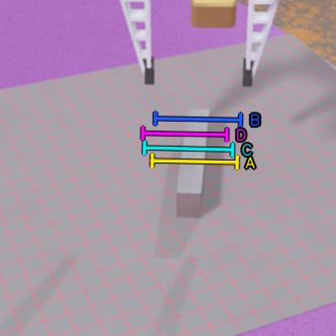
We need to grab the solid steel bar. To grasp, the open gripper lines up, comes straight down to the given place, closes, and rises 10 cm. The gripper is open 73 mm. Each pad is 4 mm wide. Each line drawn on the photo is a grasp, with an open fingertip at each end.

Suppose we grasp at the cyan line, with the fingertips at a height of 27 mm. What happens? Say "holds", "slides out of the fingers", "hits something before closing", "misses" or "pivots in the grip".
misses
